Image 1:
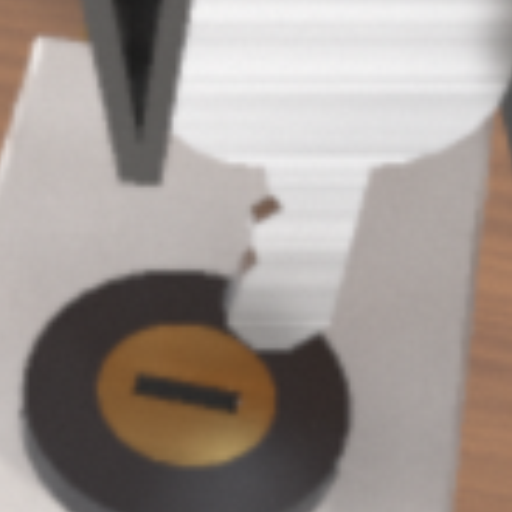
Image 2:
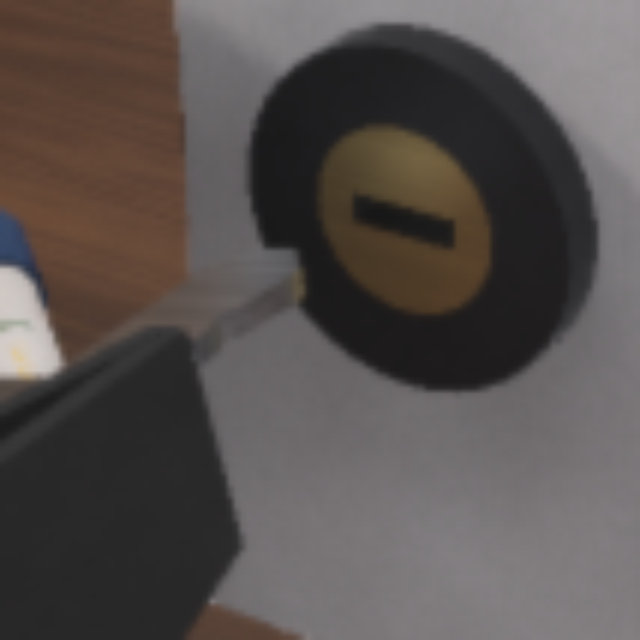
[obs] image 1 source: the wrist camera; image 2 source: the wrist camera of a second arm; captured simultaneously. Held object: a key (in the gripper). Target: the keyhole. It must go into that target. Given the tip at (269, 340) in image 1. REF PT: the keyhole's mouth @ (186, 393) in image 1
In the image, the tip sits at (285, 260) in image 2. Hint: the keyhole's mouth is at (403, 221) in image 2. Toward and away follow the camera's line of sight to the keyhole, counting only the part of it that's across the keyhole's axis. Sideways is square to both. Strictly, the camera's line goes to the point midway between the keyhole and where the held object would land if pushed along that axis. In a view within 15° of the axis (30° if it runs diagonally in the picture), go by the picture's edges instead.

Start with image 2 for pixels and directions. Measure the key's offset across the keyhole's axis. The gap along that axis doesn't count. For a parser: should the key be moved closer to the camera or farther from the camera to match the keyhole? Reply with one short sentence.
It should be moved closer to the camera.
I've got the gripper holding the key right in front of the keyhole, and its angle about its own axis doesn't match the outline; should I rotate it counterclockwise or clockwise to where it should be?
Rotate it 13.8° clockwise.
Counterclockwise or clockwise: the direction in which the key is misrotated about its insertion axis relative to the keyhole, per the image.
counterclockwise
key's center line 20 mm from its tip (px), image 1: (310, 156)
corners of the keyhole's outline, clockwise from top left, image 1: (137, 372), (240, 392), (236, 415), (131, 394)
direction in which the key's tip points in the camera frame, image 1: [0.00, 0.59, 0.80]
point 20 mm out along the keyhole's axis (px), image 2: (229, 349)
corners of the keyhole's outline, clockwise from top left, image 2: (352, 191), (455, 220), (455, 250), (352, 221)
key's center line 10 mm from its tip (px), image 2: (195, 324)
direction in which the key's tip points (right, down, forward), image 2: [0.53, -0.34, 0.78]
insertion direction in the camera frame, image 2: [0.53, -0.34, 0.78]
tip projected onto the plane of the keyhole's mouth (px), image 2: (337, 223)
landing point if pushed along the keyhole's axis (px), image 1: (258, 390)
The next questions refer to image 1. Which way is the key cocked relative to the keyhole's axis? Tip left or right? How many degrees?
0.0°
